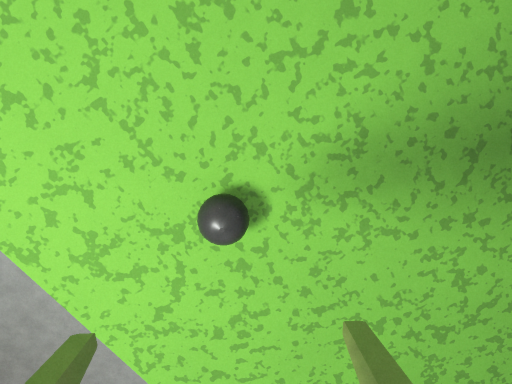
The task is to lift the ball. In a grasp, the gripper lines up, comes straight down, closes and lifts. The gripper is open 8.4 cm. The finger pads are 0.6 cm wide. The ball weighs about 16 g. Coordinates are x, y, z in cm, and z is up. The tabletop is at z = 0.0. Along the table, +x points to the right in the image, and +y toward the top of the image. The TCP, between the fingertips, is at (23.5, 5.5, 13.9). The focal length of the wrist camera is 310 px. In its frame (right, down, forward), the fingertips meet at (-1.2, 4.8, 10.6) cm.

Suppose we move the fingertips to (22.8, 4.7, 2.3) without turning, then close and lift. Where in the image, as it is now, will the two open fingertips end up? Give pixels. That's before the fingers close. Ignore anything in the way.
(163, 223) and (282, 219)

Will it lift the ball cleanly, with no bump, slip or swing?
Yes
